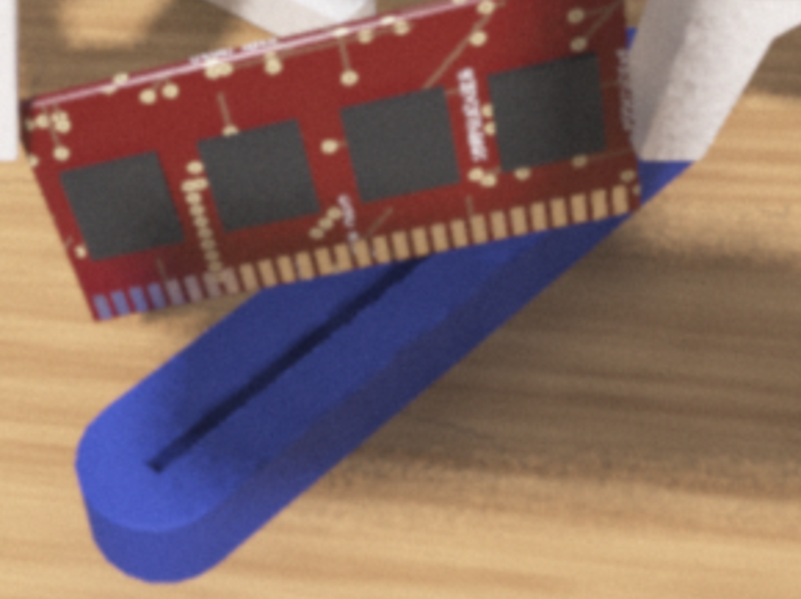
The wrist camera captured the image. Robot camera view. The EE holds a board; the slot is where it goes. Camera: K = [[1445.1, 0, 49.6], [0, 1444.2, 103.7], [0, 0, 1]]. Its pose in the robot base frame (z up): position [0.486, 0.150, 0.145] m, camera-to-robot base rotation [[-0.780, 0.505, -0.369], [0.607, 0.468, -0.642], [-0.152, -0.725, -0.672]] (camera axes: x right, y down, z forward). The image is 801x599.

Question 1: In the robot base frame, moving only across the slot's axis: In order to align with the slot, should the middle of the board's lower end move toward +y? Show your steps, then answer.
Move to the right ≈ -1.6 mm, along [-0.70, 0.71, 0.00]
Move away from the viewer ≈ 4.4 mm, along [-0.71, -0.70, 0.00]
y: -1.6 × 0.71 + 4.4 × -0.7 = -4.2 mm
So: no
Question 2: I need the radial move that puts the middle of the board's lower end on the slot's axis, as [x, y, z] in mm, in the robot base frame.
[-2.0, -4.2, 0.0]
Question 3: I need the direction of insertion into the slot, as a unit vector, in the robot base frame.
[0.00, 0.00, -1.00]
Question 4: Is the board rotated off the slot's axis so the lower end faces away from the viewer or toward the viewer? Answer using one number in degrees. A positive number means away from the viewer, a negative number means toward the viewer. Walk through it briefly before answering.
If it were straight, the board would be seen about 40° from end-on
It's seen about 45° from end-on
Its top leans 45 - 40 = 5° away from the viewer, so its lower end points toward the viewer
So: -5
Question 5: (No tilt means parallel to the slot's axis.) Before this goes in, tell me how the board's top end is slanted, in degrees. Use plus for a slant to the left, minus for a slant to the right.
+9°
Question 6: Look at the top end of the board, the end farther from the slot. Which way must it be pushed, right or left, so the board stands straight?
Right
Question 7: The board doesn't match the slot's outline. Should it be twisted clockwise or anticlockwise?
anticlockwise
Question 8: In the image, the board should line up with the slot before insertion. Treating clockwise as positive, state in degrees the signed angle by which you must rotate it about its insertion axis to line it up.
-37°
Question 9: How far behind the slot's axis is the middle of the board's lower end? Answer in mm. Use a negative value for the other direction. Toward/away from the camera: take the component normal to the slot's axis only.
-4.4
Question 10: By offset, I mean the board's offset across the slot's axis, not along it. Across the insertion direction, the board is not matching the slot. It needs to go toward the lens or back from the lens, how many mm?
Back from the lens, 4.4 mm.
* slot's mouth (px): (343, 313)
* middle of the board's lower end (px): (357, 264)
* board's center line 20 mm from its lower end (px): (322, 121)
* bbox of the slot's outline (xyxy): [150, 179, 514, 467]
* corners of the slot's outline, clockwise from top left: (150, 456), (501, 179), (514, 187), (162, 467)
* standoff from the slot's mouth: 13.9 mm
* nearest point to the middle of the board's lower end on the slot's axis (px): (341, 233)
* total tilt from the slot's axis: 10°
